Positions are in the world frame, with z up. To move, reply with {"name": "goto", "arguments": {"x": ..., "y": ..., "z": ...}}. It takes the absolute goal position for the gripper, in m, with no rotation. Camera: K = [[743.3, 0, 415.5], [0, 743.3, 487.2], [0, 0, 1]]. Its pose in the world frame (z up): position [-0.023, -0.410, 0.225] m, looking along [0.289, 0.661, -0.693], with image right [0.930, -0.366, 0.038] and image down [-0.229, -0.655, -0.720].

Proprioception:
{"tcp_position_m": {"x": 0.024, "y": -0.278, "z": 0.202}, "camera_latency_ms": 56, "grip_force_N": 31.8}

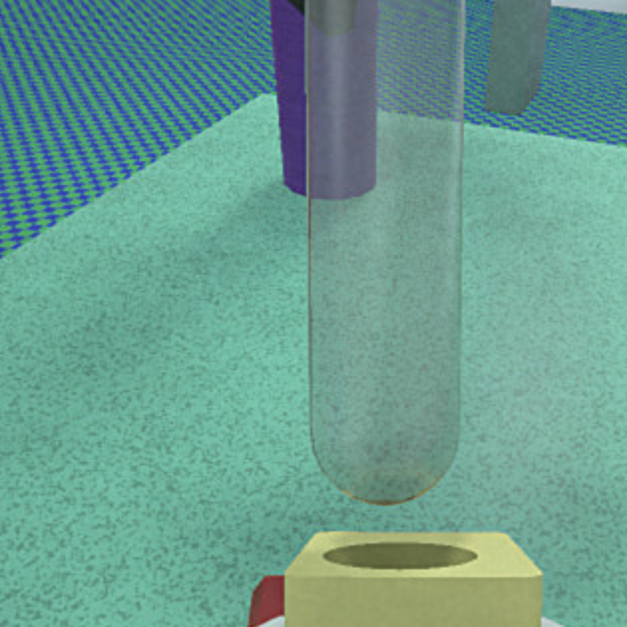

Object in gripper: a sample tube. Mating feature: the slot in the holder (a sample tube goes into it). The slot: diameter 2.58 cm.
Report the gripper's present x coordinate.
0.024

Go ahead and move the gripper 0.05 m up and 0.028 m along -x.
{"name": "goto", "arguments": {"x": -0.004, "y": -0.278, "z": 0.252}}

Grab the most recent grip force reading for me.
31.8 N
